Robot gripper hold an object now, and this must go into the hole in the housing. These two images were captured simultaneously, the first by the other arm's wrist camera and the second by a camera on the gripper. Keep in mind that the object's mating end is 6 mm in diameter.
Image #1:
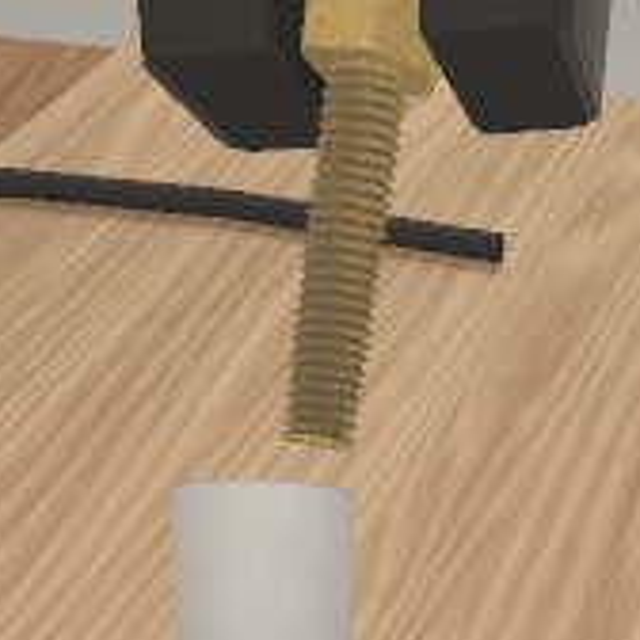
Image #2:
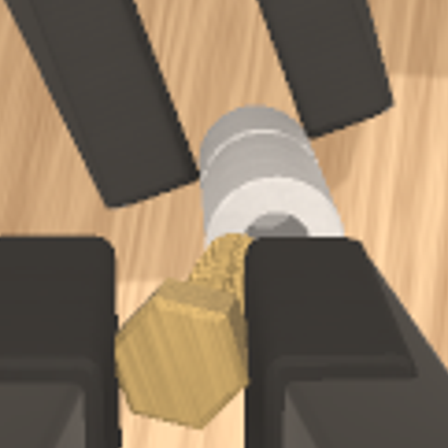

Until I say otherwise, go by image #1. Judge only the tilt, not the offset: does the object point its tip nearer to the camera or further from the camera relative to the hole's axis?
Further
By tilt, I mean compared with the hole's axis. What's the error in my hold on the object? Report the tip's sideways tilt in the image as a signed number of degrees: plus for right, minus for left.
-9°
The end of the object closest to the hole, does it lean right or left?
It leans left.
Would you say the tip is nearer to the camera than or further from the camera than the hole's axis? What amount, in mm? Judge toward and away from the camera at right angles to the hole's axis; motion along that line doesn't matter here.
0.8 mm nearer
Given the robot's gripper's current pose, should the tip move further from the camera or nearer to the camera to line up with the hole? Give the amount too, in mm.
0.8 mm further
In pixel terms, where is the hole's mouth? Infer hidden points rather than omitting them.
(262, 489)
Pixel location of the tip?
(316, 444)
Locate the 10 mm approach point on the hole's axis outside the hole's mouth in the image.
(260, 349)
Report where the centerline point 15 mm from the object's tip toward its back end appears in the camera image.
(346, 229)
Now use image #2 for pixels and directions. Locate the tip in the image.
(235, 262)
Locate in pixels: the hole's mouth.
(276, 246)
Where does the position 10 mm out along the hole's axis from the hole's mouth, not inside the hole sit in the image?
(284, 279)
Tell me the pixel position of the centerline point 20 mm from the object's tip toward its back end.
(201, 323)
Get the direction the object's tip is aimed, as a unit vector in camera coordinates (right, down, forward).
[0.03, -0.36, 0.93]
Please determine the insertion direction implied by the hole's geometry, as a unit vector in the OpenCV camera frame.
[-0.15, -0.42, 0.90]
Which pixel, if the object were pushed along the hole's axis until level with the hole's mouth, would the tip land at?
(234, 252)
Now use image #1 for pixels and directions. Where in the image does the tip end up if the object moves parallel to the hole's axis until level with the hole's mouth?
(317, 489)
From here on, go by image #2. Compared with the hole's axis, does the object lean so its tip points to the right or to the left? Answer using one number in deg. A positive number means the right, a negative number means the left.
+10
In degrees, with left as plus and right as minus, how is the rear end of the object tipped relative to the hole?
+10°
